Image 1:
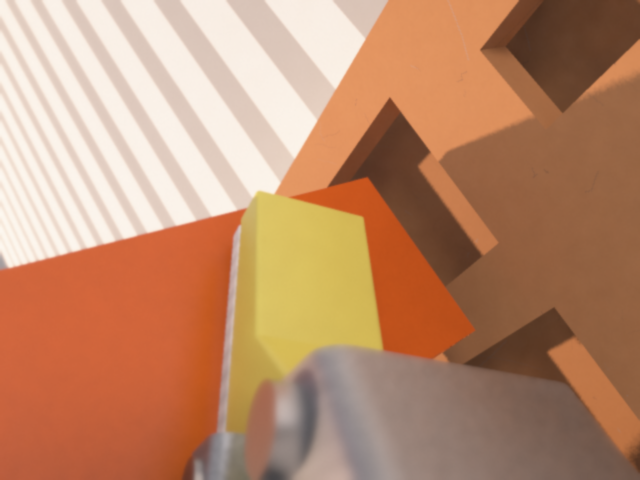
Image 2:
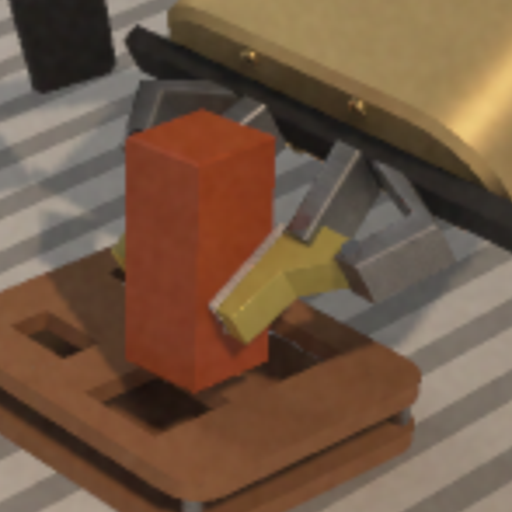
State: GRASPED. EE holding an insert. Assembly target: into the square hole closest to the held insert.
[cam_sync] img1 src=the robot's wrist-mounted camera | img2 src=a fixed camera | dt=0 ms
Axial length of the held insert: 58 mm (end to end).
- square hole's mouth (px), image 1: [394, 218]
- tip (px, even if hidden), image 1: [373, 293]
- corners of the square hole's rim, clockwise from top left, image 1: [389, 96], [498, 242], [399, 324], [318, 200]
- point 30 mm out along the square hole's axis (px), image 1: [222, 281]
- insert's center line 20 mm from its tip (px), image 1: [263, 343]
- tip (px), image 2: [195, 362]
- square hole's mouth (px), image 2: [157, 396]
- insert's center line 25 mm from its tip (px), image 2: [197, 266]
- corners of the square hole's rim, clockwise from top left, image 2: [83, 392], [160, 358], [232, 401], [154, 437]
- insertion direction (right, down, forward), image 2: [0.03, 0.80, 0.59]
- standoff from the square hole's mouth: 8 mm
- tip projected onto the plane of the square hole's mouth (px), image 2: [193, 392]
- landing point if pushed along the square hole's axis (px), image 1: [412, 275]
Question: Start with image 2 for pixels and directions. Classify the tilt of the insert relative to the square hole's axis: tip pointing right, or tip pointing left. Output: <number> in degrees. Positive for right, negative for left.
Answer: 3
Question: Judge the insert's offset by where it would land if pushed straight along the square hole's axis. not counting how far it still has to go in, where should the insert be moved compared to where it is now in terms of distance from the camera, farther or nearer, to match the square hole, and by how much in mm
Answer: nearer, 3 mm
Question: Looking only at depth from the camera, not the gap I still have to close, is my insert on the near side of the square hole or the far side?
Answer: It's on the far side.
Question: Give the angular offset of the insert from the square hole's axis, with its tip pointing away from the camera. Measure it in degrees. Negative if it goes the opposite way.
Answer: -4
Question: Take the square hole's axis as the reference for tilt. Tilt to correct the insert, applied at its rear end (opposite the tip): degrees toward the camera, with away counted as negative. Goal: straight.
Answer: 4°
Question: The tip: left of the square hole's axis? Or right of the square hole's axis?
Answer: right
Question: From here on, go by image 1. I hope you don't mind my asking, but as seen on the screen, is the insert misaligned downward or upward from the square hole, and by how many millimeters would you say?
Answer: Downward, 9 mm
